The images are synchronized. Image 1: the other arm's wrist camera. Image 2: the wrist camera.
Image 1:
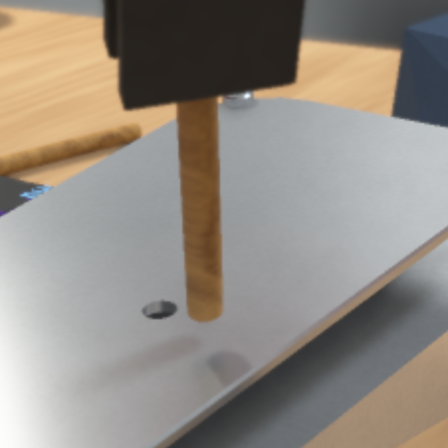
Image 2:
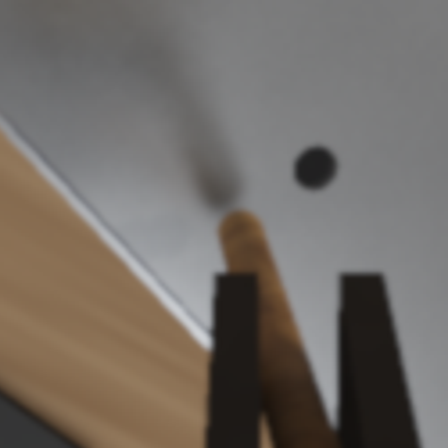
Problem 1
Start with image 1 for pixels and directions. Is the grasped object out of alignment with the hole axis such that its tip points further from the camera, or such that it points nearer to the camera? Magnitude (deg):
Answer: further, 10°
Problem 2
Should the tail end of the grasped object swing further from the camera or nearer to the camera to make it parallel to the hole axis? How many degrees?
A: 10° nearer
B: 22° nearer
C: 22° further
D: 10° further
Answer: D
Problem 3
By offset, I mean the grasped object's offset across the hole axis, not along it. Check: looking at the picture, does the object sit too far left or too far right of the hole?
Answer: Too far right
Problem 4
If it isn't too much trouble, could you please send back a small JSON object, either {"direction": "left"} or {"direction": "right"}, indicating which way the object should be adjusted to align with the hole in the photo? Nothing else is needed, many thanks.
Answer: {"direction": "left"}
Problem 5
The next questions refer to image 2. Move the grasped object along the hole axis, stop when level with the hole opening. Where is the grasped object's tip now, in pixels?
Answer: [230, 218]
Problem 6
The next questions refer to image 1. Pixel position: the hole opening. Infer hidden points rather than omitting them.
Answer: [159, 309]
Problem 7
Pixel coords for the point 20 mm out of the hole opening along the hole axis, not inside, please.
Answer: [148, 167]
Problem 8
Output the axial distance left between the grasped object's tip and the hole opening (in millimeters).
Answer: 3.5 mm
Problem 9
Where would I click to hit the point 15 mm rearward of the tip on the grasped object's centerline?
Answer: [201, 214]
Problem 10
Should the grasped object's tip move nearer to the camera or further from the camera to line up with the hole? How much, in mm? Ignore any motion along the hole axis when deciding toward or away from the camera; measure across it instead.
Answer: further, 8.0 mm
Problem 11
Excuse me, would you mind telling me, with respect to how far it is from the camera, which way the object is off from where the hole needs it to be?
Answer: Too near the camera
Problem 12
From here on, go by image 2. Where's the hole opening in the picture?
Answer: [315, 168]
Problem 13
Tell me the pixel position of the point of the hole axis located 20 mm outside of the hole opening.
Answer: [388, 236]
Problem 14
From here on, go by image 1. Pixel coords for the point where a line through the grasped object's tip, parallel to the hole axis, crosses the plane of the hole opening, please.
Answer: [206, 337]
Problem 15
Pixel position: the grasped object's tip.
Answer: [205, 313]
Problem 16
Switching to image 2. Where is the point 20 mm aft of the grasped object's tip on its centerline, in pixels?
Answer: [263, 308]
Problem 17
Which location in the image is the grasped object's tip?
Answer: [239, 229]
